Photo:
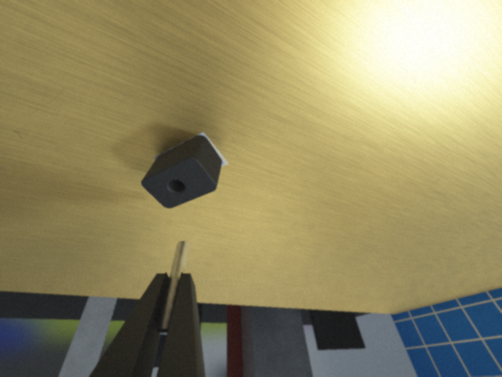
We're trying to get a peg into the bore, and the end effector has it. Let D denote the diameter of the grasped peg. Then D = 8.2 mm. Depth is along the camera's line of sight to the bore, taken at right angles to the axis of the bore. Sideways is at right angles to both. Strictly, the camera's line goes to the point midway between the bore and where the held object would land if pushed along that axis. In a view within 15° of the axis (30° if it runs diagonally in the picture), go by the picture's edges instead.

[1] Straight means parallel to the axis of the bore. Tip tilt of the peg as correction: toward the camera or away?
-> As correction, the tip should be tilted 5° away from the camera.
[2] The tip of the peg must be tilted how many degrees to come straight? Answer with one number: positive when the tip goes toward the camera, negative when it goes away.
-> -5°
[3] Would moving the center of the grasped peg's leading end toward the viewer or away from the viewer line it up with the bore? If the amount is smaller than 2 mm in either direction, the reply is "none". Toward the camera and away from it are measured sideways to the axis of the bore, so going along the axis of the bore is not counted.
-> Toward
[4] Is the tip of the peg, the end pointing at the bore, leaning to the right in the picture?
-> No
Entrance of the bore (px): (176, 186)
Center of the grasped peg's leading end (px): (183, 242)
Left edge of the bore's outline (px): (168, 184)
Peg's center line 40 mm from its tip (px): (169, 311)
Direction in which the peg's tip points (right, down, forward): [-0.01, -0.72, 0.69]
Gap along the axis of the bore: 2.2 mm
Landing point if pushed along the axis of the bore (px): (184, 239)
